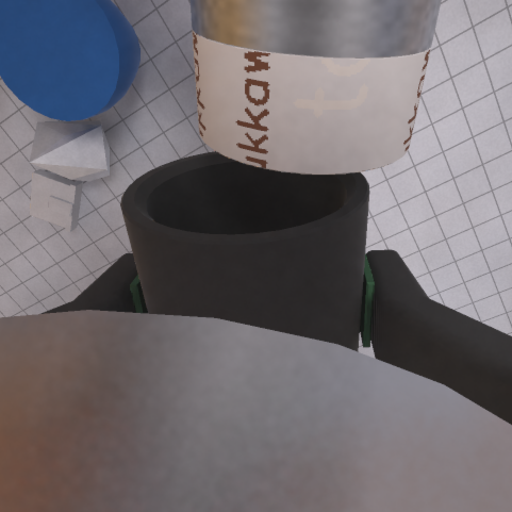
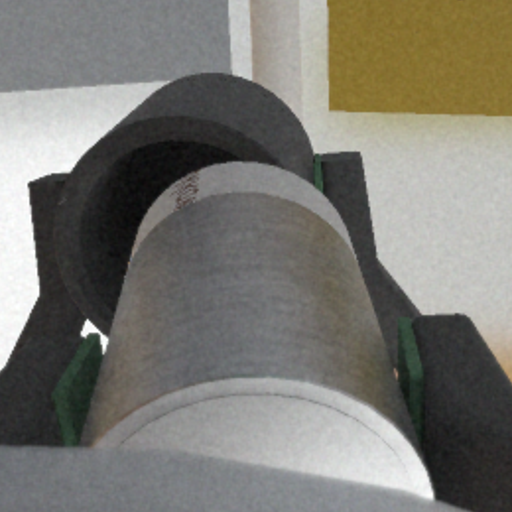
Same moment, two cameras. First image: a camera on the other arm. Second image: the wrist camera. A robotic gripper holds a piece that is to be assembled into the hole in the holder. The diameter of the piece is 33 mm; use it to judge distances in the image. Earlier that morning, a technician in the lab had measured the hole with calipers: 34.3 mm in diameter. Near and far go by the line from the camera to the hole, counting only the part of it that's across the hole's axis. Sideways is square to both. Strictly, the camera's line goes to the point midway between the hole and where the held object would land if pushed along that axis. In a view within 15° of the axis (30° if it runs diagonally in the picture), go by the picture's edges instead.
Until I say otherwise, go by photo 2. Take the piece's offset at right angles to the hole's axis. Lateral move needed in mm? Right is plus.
-9 mm

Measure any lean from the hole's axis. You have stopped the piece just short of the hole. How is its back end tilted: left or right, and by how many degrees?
Right, 6°

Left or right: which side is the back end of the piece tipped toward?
Right

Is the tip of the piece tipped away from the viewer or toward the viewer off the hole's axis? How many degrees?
Toward, 1°

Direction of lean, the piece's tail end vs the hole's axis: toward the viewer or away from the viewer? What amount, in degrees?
Away, 1°
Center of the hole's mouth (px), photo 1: (246, 184)
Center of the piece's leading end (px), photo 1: (304, 133)
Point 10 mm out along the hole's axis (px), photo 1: (241, 124)
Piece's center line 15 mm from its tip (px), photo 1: (312, 25)
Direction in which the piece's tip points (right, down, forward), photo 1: [-0.06, 0.79, 0.61]
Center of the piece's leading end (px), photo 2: (244, 270)
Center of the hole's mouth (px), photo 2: (185, 252)
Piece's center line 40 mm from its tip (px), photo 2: (249, 411)
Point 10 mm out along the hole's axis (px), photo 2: (176, 273)
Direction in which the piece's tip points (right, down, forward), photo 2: [-0.11, -0.51, 0.85]
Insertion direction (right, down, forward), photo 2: [-0.02, -0.47, 0.88]
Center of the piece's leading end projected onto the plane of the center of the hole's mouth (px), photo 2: (249, 252)
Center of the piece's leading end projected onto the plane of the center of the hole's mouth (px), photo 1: (305, 184)

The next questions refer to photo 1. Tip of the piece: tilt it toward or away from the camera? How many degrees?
Toward, 4°

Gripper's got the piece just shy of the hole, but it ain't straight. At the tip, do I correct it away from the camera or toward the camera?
Toward

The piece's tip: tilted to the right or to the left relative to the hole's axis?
Left
